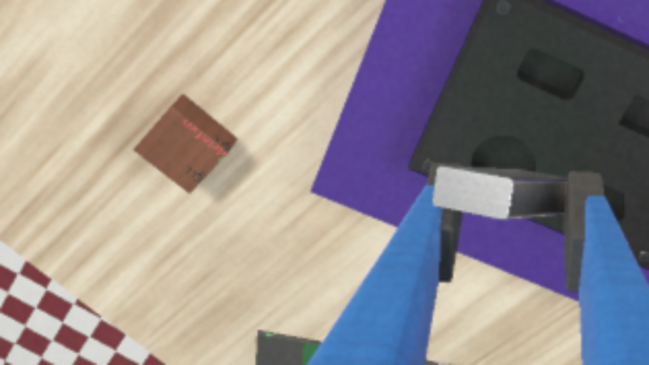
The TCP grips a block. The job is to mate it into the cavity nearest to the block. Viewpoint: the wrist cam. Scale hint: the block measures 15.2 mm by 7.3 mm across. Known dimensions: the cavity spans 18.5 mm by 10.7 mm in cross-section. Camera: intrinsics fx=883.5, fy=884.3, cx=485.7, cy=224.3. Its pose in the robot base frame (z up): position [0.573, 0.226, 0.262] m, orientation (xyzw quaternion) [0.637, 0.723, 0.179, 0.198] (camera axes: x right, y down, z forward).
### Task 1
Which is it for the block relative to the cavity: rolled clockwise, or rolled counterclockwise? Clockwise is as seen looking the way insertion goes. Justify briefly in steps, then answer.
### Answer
Across its tip, its midline runs from (544, 207) to (549, 174)
Matched to the cavity, that would run from (538, 205) to (555, 176)
So it's rolled about 22° counterclockwise
=> Counterclockwise
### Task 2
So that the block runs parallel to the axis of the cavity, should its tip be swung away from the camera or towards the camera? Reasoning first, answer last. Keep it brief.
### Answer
Tip at (546, 191)
30 mm back along its center line: (488, 192)
If it were straight, that would be at (546, 268)
The difference has a component of 61.3 px towards the camera
At about 4.6 px/mm, that's 61.3 / 4.6 = 13.3 mm
Its back end leans asin(13.3 / 30) = 26° that way, so its tip points away from the camera
=> Towards
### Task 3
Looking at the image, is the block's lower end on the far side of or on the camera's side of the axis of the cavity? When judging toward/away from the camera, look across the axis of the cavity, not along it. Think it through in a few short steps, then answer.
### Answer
Tip at (546, 191), cavity at (550, 74)
Gap along the axis ≈ 75.3 mm
Pushed straight in, it lands at (546, 66)
Its miss has a component of 8.2 px towards the camera
Scale that way ≈ 3.27 px/mm
Offset = 8.2 / 3.27 = 2.5 mm
=> Camera's side
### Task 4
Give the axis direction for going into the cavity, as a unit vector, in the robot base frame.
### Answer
[0.00, 0.00, -1.00]
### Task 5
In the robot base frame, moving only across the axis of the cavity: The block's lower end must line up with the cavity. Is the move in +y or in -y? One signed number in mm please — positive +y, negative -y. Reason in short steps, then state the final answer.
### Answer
Move right ≈ 1.1 mm, along [-0.15, 0.99, 0.00]
Move away from the camera ≈ 2.5 mm, along [0.99, 0.15, 0.00]
y: 1.1 × 0.99 + 2.5 × 0.15 = 1.5 mm
=> 1.5
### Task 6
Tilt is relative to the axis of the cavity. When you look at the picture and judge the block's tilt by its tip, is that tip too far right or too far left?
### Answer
The tip is too far right.
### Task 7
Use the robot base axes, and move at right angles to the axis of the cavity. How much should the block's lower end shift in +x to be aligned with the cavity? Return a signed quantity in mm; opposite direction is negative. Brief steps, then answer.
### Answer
Move right ≈ 1.1 mm, along [-0.15, 0.99, 0.00]
Move away from the camera ≈ 2.5 mm, along [0.99, 0.15, 0.00]
x: 1.1 × -0.15 + 2.5 × 0.99 = 2.3 mm
=> 2.3
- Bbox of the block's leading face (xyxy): [512, 169, 582, 214]
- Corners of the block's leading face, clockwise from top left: (517, 169), (582, 180), (576, 214), (512, 201)
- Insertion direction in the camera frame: [0.06, -0.51, 0.86]
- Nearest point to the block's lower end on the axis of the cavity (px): (551, 201)
